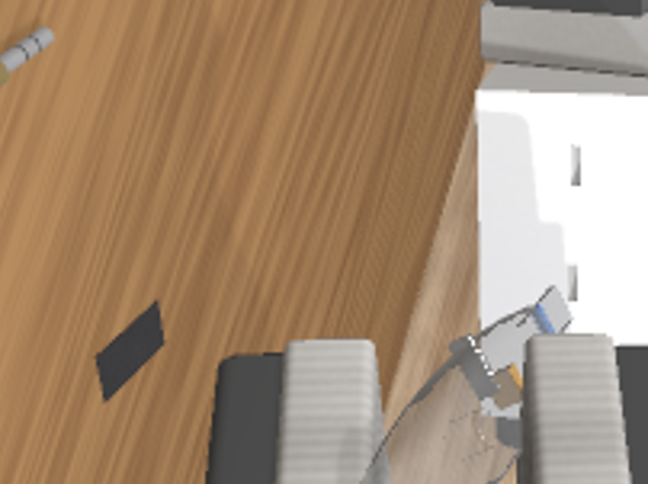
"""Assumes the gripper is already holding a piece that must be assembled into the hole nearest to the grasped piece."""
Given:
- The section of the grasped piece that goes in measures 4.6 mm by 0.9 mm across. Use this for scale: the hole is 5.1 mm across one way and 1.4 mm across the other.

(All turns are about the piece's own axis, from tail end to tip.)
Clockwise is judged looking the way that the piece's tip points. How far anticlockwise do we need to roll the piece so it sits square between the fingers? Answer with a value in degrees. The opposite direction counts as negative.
-30
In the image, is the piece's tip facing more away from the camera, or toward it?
Away
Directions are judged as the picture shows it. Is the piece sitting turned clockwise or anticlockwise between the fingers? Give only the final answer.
Anticlockwise
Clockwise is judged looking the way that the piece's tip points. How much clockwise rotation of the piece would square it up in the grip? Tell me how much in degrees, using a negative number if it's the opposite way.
+30
